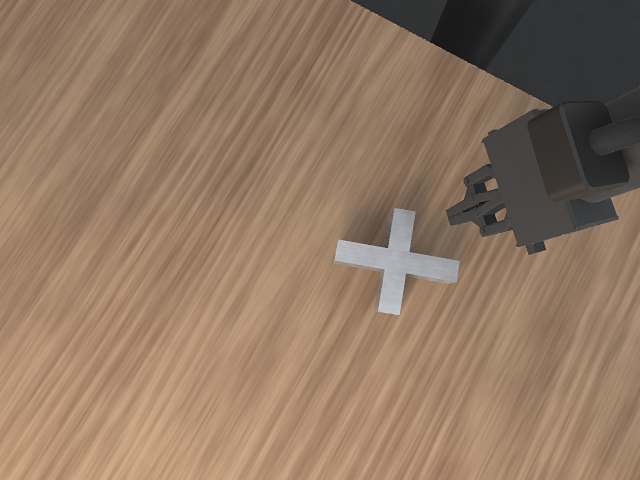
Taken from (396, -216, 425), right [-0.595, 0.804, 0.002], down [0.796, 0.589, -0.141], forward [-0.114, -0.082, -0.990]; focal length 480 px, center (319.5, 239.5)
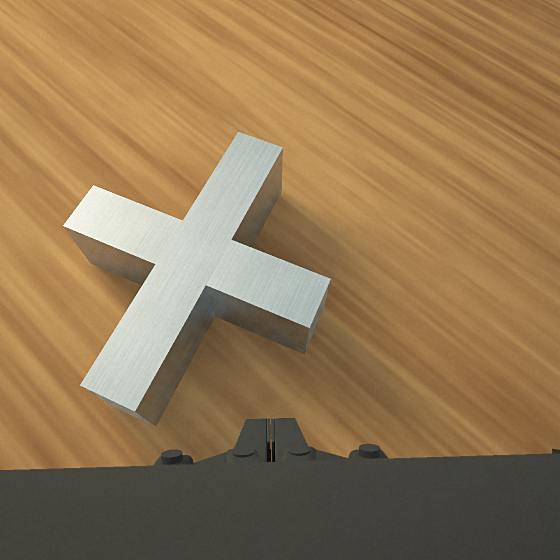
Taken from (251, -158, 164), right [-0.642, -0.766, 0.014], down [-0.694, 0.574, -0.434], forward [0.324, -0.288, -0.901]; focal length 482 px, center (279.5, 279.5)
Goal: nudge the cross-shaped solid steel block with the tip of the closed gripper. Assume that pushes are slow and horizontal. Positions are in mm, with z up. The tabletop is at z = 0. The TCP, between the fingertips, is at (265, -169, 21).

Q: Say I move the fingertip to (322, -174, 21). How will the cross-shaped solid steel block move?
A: It slides, and turns clockwise by about 20° (seen from above).

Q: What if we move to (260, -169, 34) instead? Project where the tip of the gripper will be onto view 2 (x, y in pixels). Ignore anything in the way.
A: (282, 449)

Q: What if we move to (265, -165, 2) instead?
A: (261, 457)

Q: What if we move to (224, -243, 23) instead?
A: (551, 384)
